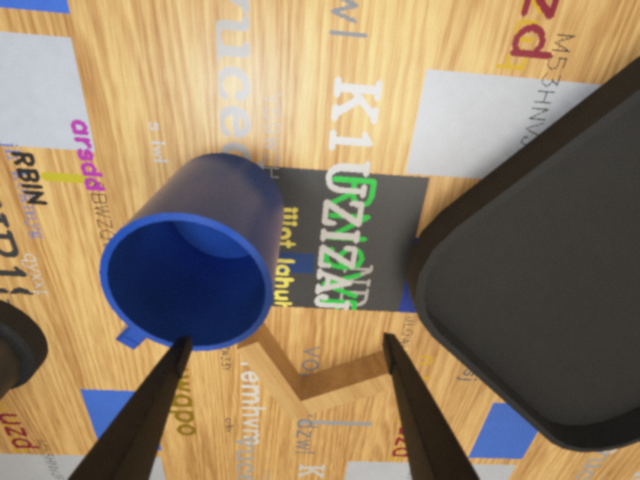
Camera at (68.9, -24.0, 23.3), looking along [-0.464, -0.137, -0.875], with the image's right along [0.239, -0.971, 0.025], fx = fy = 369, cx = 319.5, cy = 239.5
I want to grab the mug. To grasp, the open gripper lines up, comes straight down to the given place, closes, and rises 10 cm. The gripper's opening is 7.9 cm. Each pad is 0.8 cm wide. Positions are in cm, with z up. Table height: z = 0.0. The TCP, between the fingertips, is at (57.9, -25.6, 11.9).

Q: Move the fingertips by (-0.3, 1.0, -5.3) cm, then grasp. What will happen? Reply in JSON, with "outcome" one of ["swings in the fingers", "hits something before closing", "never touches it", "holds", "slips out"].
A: {"outcome": "holds"}

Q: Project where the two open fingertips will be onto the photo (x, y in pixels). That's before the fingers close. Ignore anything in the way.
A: (200, 272) and (346, 270)
